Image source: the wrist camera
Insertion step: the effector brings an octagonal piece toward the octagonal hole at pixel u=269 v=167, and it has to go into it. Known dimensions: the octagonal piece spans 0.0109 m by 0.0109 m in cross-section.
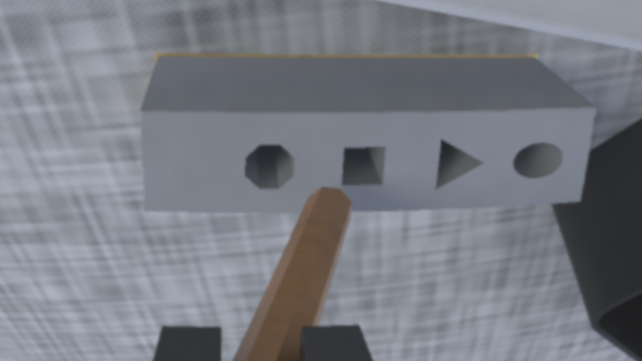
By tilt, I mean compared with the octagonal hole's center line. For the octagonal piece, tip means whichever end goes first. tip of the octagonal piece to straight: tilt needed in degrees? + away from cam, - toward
-7.1°
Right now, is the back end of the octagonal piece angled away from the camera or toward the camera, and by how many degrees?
Toward the camera, 7.1 degrees
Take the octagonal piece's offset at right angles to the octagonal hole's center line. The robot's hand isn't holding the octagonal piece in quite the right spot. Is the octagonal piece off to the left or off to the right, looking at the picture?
It's off to the right.
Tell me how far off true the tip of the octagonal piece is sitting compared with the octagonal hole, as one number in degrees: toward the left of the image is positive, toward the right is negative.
-13.8°
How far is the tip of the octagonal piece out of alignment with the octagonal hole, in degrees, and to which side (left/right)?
13.8 degrees, right
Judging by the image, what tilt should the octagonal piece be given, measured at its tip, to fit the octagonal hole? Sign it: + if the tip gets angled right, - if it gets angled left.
-13.8°
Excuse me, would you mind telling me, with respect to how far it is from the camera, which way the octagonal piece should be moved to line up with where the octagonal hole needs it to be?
Nearer the camera
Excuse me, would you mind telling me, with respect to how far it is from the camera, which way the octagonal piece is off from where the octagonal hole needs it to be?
Too far from the camera
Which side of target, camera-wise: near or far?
Far.
